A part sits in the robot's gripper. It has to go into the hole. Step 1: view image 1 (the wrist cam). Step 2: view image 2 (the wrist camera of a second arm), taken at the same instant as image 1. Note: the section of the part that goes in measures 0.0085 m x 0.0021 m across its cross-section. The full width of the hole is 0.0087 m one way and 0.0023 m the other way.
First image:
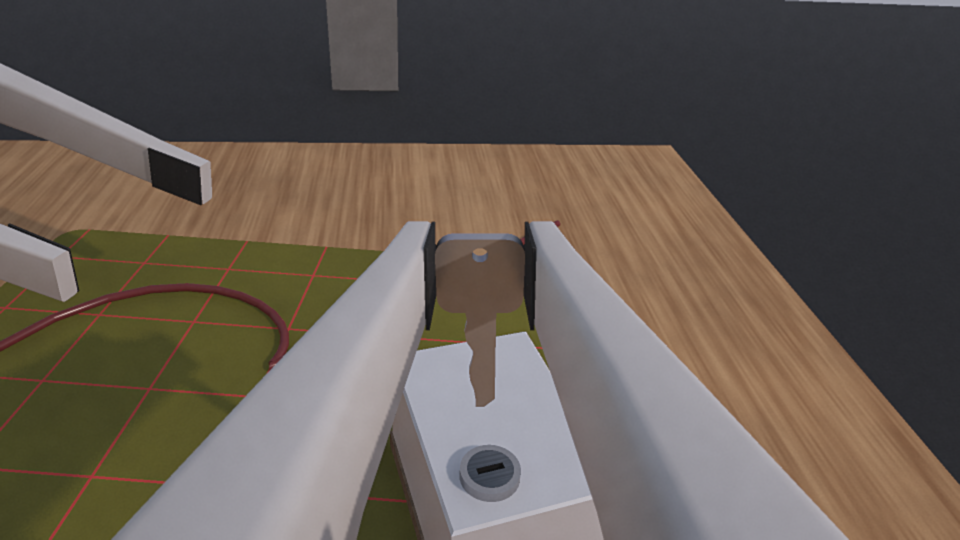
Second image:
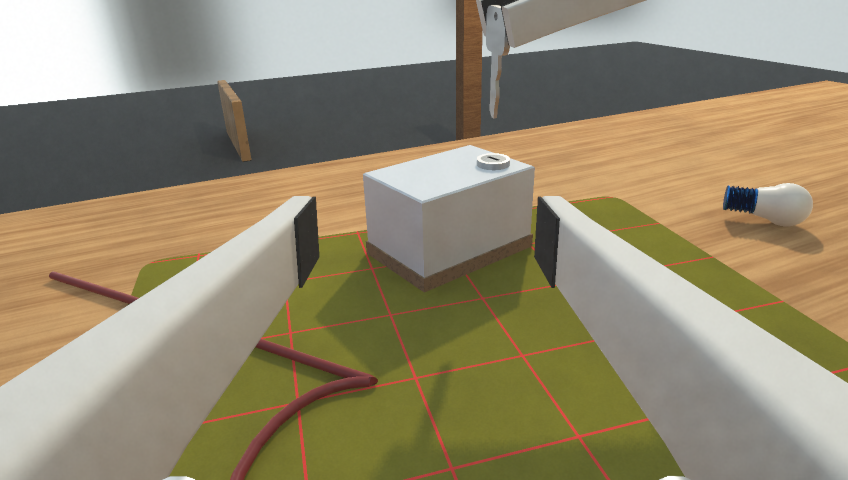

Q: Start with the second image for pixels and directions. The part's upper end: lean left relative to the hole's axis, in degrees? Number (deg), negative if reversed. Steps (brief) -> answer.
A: Tip at (494, 117)
50 mm back along its center line: (498, 19)
If it were straight, that would be at (497, 18)
The difference has a component of 1.3 px right
At about 2.02 px/mm, that's 1.3 / 2.02 = 0.6 mm
Its upper end leans asin(0.6 / 50) = 1° that way, so its tip points left
So: -1
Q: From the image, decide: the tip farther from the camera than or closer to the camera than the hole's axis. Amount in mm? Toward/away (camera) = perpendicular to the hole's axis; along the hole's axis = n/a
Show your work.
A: The second image: tip at (494, 117), hole at (493, 158)
The first image: tip at (479, 404), hole at (490, 468)
Let g be the gap along the axis, d the offset away from the second image's camera, and s the offset to the right in the second image
s ≈ -0.1 mm
In the second image it looks 21.9 mm out along the axis: 0.95 g + 0.32 d = 21.9
In the first image it looks -4.8 mm across the axis (right is positive): 0.94 d - 0.35 s = -4.8
Solving: g = 24.8 mm, d = -5.1 mm
So: Closer, 5.1 mm
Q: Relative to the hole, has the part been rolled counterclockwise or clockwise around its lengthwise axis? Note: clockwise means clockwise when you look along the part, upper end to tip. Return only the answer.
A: Clockwise
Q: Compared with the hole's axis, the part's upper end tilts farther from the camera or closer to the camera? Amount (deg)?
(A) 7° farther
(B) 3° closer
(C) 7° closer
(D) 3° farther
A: B
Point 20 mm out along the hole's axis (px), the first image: (494, 422)
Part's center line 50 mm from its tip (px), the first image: (479, 257)
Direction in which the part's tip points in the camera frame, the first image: [0.00, 0.84, 0.55]
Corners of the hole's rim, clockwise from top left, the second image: (486, 157), (489, 156), (500, 159), (497, 160)
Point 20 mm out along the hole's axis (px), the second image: (494, 123)
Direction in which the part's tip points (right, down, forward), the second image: [0.02, 0.87, 0.49]
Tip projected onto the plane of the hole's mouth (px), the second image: (493, 161)
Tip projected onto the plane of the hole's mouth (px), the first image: (475, 461)
